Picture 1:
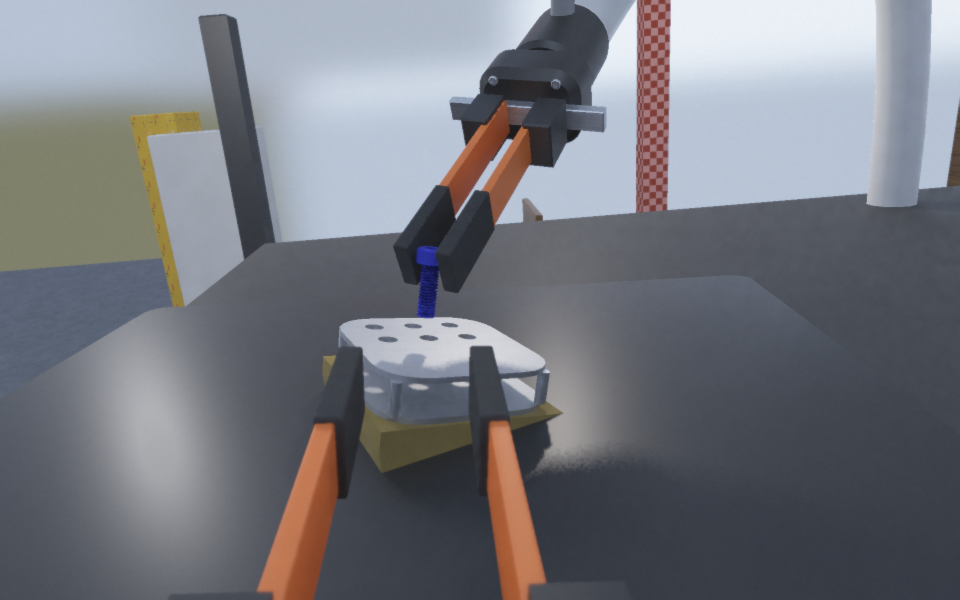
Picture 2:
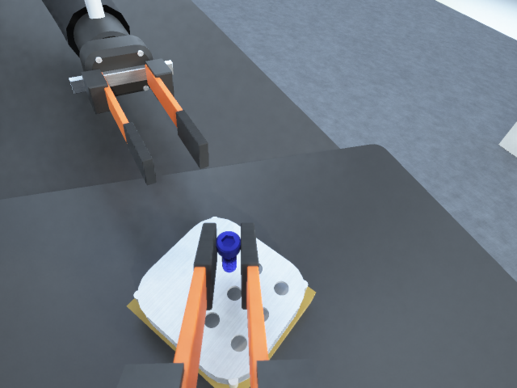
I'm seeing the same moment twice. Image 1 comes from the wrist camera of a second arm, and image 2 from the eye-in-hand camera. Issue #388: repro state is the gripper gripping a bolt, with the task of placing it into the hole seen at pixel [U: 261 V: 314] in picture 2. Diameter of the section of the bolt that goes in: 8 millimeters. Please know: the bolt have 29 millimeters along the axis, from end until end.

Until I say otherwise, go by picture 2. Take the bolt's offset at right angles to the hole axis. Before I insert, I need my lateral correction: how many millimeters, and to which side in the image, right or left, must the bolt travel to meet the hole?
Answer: 18.7 mm, right
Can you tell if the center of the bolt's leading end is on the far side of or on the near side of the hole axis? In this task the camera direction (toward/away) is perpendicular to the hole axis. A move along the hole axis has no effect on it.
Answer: far side
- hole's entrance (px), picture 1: (413, 326)
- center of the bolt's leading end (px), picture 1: (425, 316)
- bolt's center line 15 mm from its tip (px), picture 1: (429, 281)
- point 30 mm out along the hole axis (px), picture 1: (418, 263)
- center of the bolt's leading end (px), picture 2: (229, 266)
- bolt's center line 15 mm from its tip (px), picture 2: (228, 254)
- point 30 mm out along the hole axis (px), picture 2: (264, 294)
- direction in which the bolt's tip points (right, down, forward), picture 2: [-0.05, 0.59, 0.81]
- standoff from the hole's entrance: 1.25 cm
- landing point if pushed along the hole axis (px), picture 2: (229, 275)
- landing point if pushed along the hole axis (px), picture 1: (423, 344)
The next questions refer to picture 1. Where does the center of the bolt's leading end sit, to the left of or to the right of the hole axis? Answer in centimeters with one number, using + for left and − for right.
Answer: -0.52
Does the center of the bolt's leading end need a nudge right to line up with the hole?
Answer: no
